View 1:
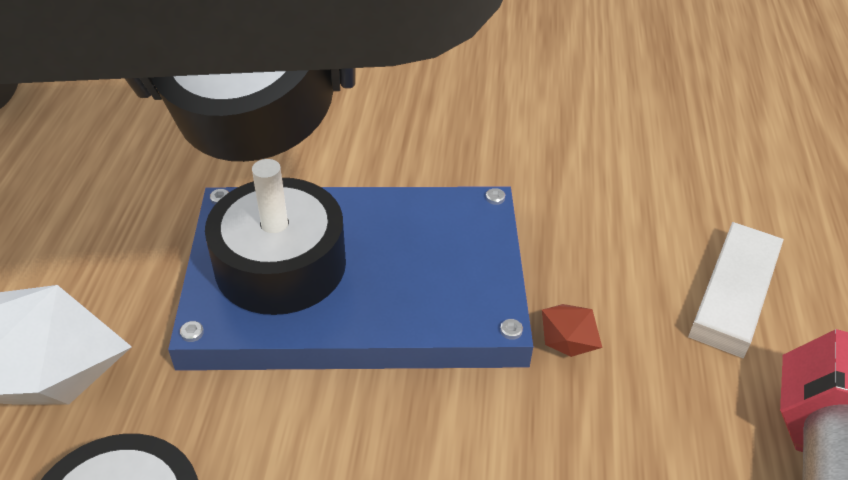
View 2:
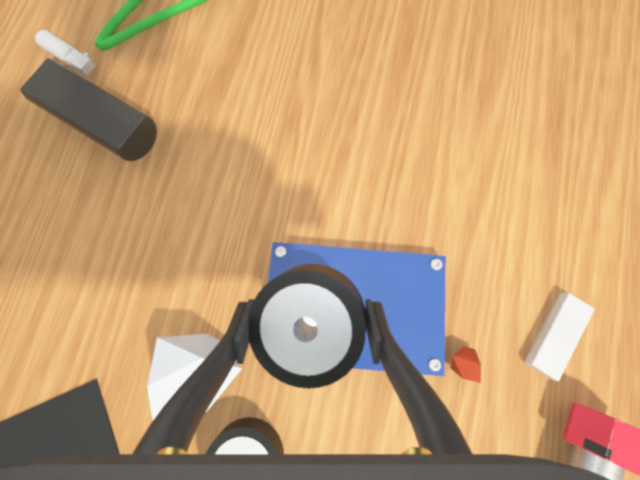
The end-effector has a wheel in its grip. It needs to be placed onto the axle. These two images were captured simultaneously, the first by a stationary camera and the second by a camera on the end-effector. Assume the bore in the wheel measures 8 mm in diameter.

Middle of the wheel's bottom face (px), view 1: [254, 96]
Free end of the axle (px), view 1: [266, 168]
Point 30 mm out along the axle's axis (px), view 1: [251, 71]
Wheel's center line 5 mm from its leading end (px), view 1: [249, 83]
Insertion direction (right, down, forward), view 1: [-0.02, 0.70, 0.72]
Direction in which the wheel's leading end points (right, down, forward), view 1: [0.08, 0.48, 0.87]
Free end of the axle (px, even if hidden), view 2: [314, 306]
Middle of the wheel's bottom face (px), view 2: [313, 315]
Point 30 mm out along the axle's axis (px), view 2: [312, 305]
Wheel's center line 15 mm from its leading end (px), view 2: [306, 327]
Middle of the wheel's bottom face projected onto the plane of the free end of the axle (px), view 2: [314, 314]
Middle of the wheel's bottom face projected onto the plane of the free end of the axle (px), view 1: [266, 176]
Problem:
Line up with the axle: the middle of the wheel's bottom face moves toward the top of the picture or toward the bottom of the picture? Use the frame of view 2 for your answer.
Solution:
Up
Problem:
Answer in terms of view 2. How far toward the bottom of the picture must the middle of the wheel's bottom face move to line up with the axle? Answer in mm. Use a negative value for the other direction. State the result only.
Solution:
-3
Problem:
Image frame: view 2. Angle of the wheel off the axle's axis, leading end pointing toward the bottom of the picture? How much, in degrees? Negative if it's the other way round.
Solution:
-14
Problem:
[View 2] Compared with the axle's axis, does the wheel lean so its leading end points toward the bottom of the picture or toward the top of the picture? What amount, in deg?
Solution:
Up, 14°
